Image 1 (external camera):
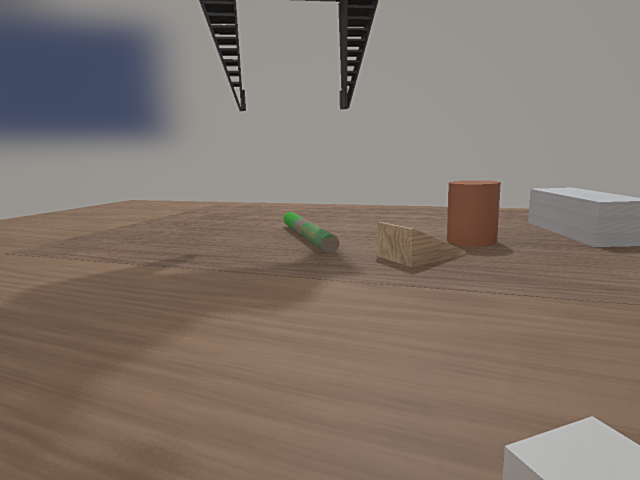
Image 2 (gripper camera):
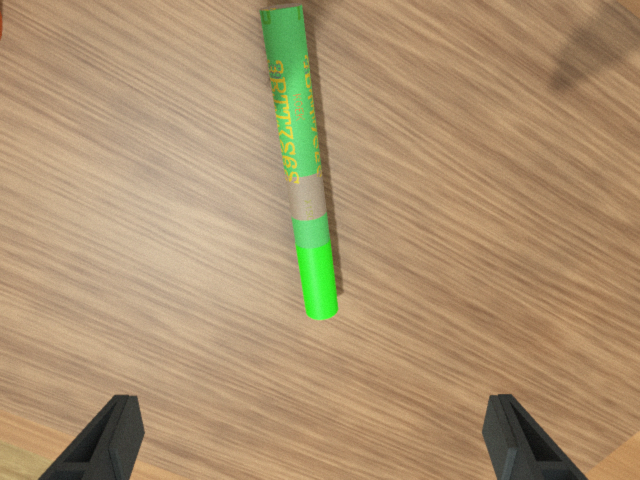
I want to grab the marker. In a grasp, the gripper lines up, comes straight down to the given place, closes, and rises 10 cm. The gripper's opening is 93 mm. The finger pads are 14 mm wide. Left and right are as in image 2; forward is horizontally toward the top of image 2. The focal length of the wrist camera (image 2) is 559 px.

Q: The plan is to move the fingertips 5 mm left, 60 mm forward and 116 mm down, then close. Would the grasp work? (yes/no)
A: yes

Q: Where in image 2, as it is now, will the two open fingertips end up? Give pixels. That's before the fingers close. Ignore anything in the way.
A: [183, 84] and [416, 85]
